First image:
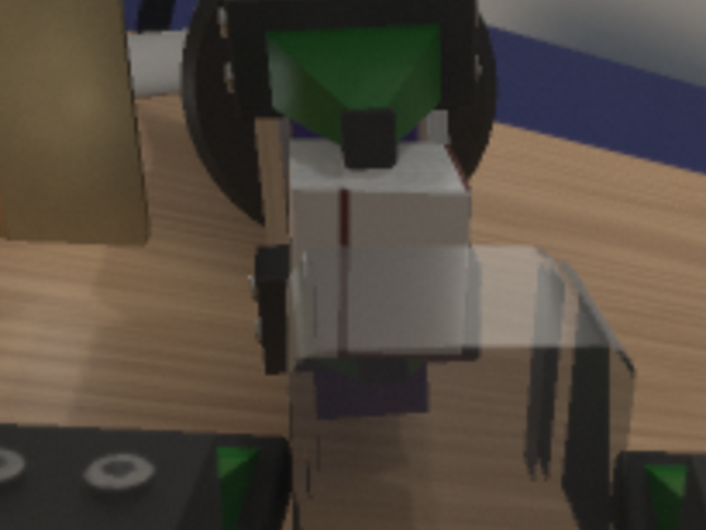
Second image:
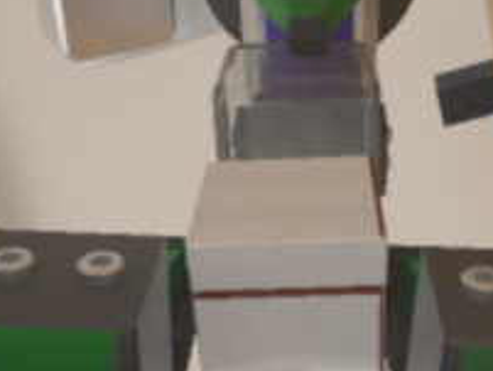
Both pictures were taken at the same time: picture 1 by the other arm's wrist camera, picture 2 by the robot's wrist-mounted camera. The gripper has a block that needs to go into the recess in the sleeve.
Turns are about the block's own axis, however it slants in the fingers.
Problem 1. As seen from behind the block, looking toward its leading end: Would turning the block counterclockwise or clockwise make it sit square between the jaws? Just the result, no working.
clockwise
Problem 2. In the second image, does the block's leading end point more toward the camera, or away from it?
away
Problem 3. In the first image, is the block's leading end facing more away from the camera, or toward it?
toward
